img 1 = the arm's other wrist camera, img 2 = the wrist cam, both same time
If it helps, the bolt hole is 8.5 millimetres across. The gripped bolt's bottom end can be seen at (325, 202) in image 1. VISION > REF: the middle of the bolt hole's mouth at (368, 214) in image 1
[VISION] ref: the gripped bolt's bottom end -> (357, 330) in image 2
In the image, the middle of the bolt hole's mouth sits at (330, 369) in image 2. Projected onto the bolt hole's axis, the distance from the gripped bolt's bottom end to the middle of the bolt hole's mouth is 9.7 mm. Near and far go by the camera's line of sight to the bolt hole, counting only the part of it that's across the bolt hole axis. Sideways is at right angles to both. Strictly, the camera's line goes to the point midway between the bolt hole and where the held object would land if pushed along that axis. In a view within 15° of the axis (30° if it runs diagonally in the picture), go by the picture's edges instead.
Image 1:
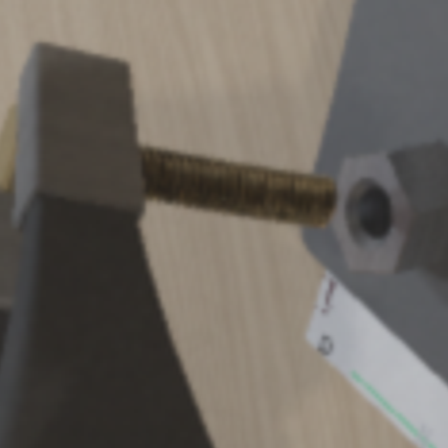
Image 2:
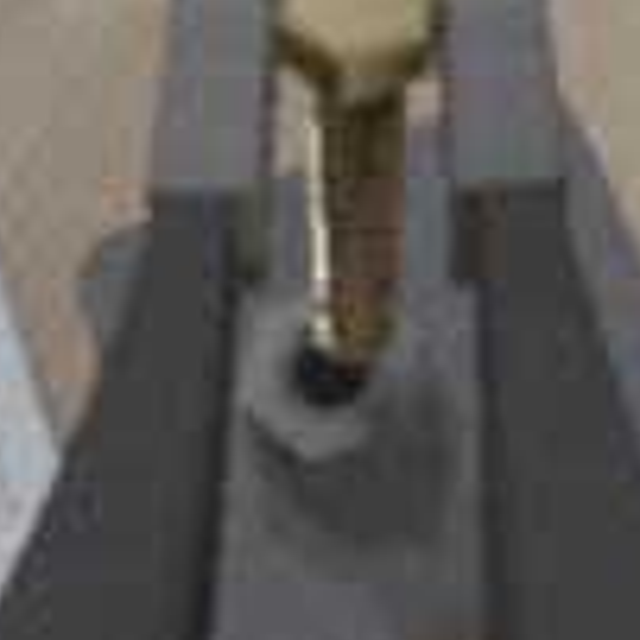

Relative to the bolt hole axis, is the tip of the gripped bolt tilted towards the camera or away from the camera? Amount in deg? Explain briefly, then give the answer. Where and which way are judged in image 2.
Tip at (357, 330)
30 mm back along its center line: (359, 146)
If it were straight, that would be at (331, 234)
The difference has a component of 81.8 px away from the camera
At about 10.57 px/mm, that's 81.8 / 10.57 = 7.7 mm
Its rear end leans asin(7.7 / 30) = 15° that way, so its tip points towards the camera
=> Towards, 15°
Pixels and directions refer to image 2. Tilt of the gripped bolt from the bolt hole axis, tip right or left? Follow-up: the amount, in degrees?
Left, 9°
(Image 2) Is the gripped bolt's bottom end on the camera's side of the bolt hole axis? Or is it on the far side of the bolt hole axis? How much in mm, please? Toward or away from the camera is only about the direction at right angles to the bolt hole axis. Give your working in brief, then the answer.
Image 2: tip at (357, 330), bolt hole at (330, 369)
Image 1: tip at (325, 202), bolt hole at (368, 214)
Let g be the gap along the axis, d the offset away from image 2's camera, and s the offset to the right in image 2
s ≈ 3.7 mm
In image 2 it looks 2.9 mm out along the axis: 0.27 g + 0.96 d - 0.04 s = 2.9
In image 1 it looks 6.1 mm out along the axis: 0.76 g + 0.49 d - 0.42 s = 6.1
Solving: g = 9.8 mm, d = 0.4 mm
=> Far side, 0.4 mm
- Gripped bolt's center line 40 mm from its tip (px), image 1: (71, 158)
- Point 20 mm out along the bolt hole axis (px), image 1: (263, 236)
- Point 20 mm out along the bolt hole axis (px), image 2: (312, 317)
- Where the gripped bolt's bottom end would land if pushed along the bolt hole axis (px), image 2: (363, 355)
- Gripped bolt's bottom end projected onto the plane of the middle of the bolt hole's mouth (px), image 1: (373, 192)
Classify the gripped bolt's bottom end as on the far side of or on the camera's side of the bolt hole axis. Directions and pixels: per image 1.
Camera's side
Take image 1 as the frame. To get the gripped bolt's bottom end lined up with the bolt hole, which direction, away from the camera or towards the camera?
Away
